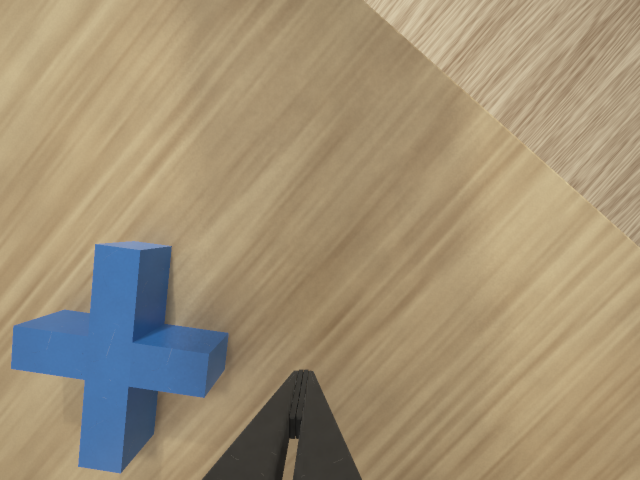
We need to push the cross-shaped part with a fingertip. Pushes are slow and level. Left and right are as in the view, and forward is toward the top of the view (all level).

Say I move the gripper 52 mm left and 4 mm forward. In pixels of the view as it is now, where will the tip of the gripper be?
(178, 365)

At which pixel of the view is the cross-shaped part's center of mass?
(127, 349)

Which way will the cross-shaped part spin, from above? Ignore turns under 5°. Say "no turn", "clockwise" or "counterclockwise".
no turn

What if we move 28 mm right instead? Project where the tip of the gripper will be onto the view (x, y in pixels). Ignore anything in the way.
(374, 378)
